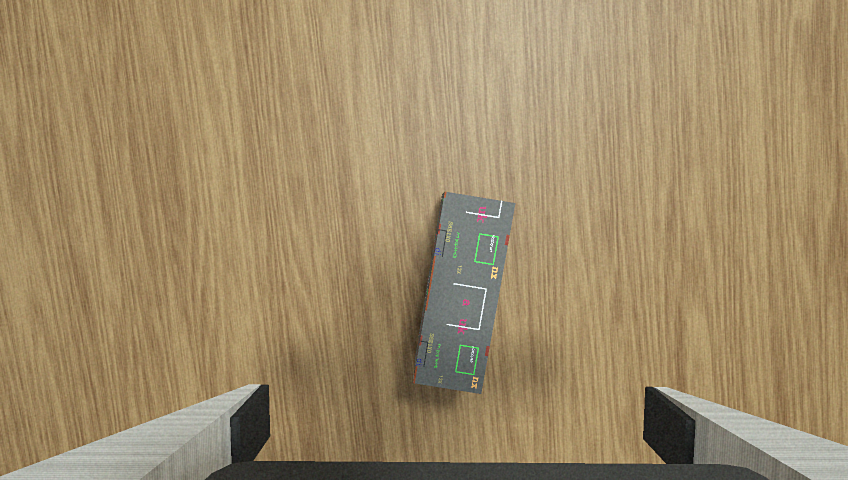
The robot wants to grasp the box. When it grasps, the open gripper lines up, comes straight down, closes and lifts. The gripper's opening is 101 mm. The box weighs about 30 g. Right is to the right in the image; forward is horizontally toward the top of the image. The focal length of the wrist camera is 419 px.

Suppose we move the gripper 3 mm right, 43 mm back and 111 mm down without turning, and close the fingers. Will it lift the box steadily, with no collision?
No

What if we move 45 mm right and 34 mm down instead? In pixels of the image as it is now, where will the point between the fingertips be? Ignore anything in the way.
(578, 364)

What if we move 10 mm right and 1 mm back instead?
(493, 413)

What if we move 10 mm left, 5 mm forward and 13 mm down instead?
(421, 375)

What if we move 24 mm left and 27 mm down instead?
(380, 372)
